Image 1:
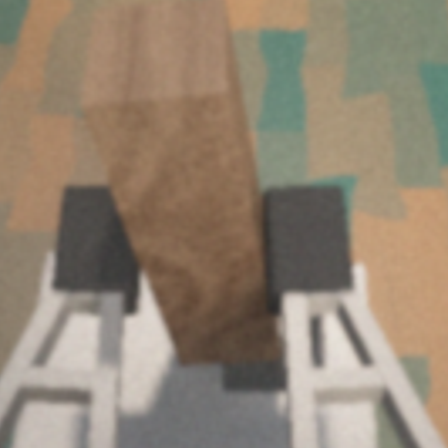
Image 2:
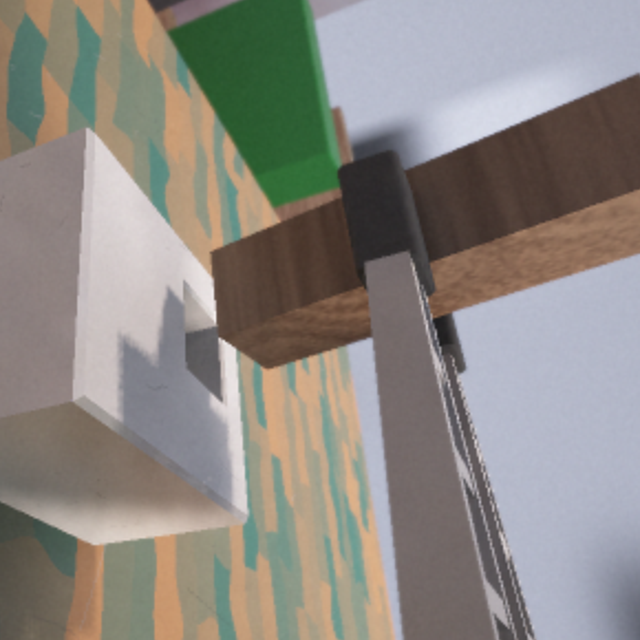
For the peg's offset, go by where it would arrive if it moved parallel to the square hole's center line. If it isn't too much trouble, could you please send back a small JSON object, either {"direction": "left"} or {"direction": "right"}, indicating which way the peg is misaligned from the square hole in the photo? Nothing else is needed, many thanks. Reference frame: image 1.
{"direction": "left"}
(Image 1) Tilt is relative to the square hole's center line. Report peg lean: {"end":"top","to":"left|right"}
{"end":"top","to":"left"}
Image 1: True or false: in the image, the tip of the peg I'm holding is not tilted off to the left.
True
